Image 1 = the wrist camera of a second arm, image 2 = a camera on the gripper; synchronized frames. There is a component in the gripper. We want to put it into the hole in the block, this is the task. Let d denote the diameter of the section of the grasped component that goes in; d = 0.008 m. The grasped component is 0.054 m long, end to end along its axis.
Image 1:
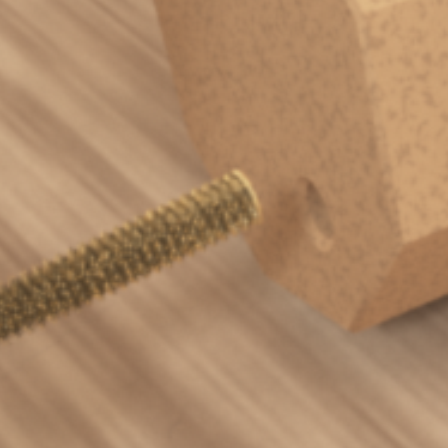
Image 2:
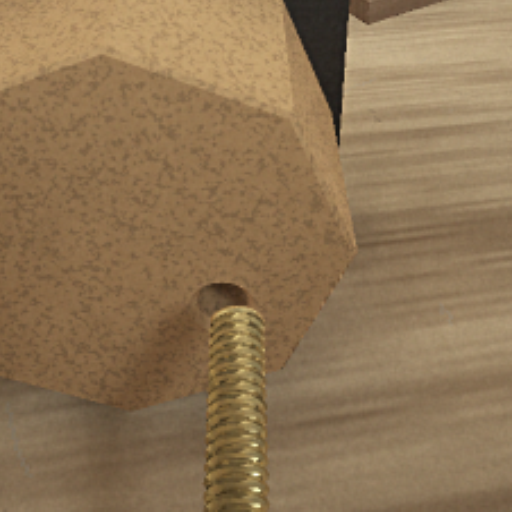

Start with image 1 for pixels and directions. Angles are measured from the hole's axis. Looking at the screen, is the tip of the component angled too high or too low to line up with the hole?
Too high
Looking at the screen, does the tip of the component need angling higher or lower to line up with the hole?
Lower
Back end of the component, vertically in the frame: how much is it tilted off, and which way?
5°, down
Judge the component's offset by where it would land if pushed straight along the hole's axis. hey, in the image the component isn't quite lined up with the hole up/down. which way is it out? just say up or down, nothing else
up
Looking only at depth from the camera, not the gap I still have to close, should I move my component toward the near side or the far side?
Toward the far side.
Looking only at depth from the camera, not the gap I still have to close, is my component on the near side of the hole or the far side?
It's on the near side.
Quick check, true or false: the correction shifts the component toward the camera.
False
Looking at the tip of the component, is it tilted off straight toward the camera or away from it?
Toward
